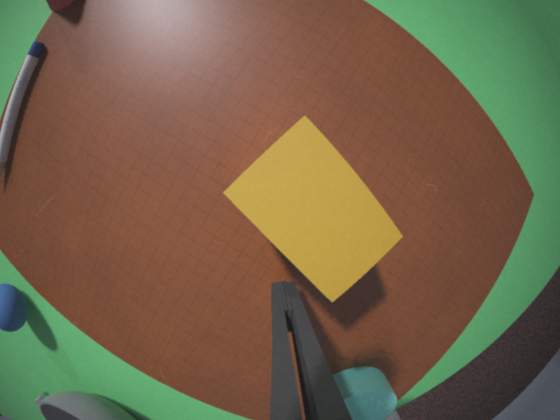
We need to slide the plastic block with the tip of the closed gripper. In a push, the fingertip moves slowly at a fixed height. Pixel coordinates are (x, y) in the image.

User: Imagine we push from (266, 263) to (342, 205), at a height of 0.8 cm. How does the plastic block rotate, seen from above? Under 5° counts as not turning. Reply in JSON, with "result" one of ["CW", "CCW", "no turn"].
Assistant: {"result": "CCW"}
